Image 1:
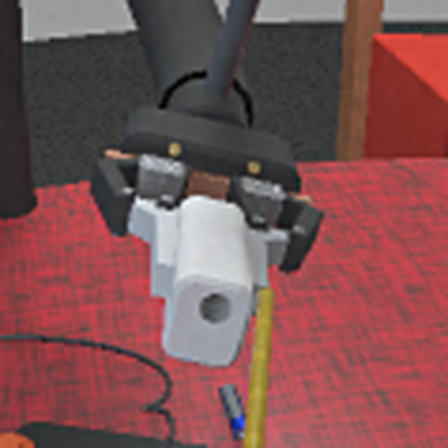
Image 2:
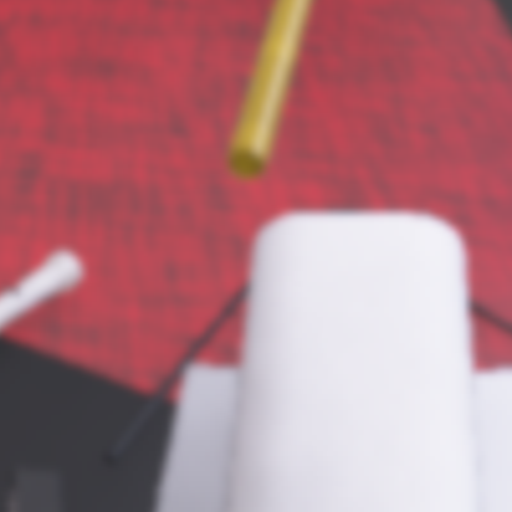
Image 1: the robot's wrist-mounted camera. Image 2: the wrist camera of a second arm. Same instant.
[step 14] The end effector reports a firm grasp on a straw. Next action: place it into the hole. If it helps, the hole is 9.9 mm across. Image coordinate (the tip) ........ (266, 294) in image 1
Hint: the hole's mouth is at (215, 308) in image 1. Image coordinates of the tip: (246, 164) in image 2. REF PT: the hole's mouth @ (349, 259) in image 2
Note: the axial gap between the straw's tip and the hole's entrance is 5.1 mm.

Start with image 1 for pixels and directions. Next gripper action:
Swing the straw's rear end 6° right, pivoting on its tip. Shift the straw 15 mm left and 6 mm farther from the camera. Then guide it straight in.
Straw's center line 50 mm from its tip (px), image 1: (259, 382)
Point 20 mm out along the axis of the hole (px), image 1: (216, 340)
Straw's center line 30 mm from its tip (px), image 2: (286, 26)
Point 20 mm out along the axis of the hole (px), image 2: (352, 152)
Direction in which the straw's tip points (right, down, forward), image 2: [-0.13, 0.53, -0.84]
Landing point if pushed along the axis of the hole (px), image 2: (242, 192)
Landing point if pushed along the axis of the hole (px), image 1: (265, 287)

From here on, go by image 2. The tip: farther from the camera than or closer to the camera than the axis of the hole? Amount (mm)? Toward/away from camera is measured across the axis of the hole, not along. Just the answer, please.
Closer, 9 mm

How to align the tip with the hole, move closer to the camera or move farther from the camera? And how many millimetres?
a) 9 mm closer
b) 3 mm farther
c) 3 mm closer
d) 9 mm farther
d
